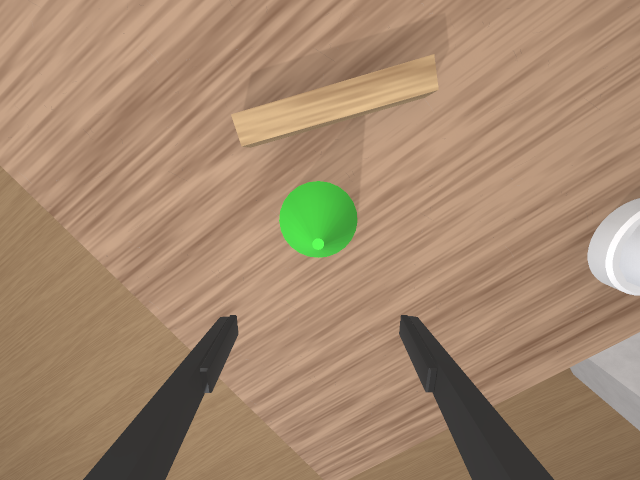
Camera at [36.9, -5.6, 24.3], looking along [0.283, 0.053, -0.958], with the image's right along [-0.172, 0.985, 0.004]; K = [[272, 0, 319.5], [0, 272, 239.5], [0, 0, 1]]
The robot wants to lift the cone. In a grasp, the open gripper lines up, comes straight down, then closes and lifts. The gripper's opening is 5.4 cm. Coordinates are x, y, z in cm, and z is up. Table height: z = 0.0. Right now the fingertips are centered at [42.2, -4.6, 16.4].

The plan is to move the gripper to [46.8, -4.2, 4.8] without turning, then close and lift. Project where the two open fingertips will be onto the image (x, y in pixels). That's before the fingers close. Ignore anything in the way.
[279, 289] and [348, 289]

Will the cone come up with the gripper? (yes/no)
no
